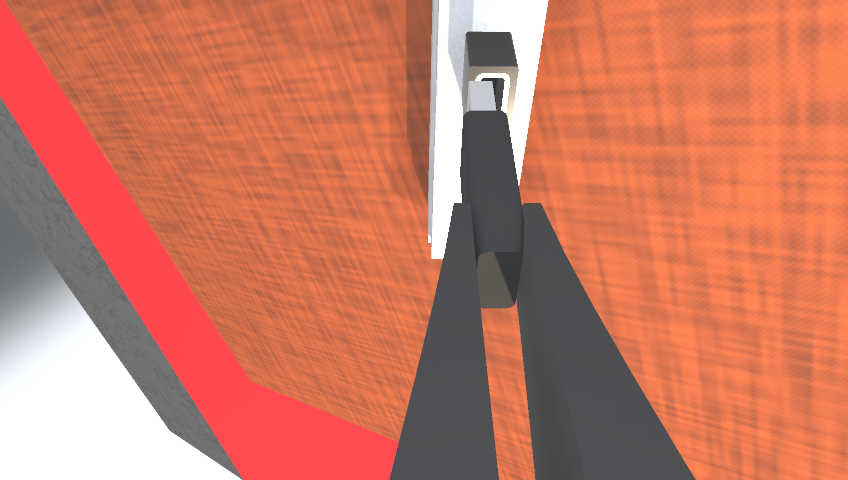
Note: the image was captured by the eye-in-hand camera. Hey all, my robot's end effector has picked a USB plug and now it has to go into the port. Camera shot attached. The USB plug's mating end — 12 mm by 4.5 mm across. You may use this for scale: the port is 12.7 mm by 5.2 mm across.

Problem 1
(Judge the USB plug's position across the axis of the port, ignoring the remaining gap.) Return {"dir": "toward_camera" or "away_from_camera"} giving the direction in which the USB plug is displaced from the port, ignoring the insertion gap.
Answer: {"dir": "toward_camera"}
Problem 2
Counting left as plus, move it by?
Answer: -2.5 mm
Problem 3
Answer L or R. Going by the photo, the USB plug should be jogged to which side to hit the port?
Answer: R
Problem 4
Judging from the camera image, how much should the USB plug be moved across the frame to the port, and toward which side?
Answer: 2.5 mm toward the right
